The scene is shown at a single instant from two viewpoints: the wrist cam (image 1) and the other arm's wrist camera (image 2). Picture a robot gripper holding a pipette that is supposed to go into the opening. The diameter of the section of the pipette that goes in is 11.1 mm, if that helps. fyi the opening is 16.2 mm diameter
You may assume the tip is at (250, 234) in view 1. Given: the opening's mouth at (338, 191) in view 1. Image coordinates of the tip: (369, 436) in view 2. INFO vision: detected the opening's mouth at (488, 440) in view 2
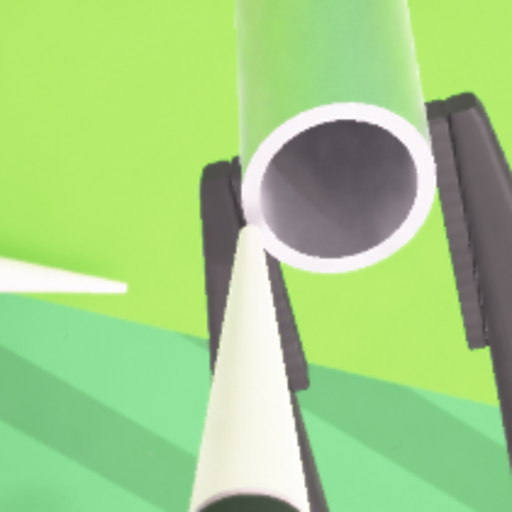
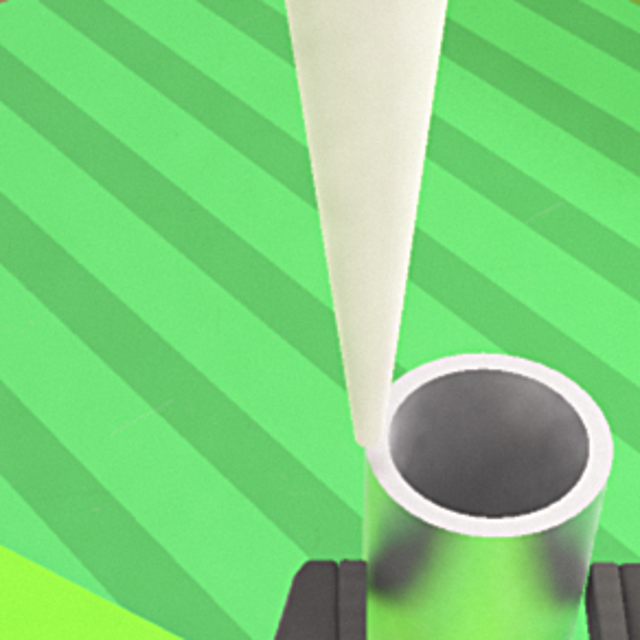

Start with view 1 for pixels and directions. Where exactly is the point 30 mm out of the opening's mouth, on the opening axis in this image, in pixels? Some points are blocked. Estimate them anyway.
(356, 371)
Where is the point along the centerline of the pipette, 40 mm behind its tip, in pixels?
(249, 489)
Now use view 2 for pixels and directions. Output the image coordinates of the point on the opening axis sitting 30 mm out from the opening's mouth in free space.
(526, 127)
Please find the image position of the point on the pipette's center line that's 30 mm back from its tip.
(366, 116)
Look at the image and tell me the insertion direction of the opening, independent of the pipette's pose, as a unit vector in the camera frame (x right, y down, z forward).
[0.01, 0.61, 0.79]
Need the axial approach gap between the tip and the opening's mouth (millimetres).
1.6 mm
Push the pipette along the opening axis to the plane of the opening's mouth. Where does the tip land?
(368, 450)
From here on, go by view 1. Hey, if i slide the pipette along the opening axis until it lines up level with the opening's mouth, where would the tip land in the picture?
(249, 225)
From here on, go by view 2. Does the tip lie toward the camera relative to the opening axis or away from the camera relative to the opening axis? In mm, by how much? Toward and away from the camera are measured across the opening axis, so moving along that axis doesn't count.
Toward, 2.0 mm
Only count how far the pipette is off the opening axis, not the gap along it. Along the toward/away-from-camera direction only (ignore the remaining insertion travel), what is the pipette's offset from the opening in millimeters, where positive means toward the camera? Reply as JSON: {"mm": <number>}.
{"mm": 2.0}
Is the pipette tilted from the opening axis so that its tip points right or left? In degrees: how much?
Right, 1°
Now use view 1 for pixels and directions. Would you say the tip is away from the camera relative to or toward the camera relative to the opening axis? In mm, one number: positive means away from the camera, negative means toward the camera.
2.7
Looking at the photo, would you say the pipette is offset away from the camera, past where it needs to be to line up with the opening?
Yes
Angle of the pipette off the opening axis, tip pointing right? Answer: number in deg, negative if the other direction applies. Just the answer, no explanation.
1
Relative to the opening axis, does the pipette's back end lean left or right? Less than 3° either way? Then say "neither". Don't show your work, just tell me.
neither
